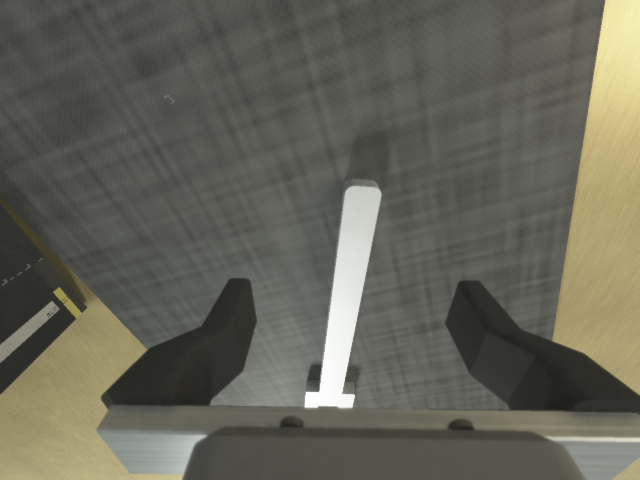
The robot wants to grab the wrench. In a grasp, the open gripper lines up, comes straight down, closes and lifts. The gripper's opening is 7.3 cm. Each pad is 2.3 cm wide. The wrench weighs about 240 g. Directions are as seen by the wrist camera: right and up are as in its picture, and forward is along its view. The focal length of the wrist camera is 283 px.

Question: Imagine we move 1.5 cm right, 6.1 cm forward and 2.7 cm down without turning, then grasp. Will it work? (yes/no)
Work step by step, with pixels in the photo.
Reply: Open fingertips: (303, 324) and (428, 326)
Their height above the table: 0.6 cm
Way in: clear.
The fingers overlap it by 0.3 cm from their tips.
Width at the pads: 1.8 cm
Once gripped, the pads press on it head-on.
Weight: about 240 g
Center of mass: (337, 340), 1.6 cm horizontally from the middle of where it's gripped
The pads can hold that.
Answer: yes

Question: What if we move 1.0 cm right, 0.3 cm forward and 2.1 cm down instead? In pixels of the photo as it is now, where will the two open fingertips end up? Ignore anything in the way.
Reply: (281, 354) and (473, 356)

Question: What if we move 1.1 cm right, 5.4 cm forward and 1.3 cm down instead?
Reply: (296, 304) and (426, 305)

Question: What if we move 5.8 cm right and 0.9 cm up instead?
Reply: (409, 278) and (607, 280)
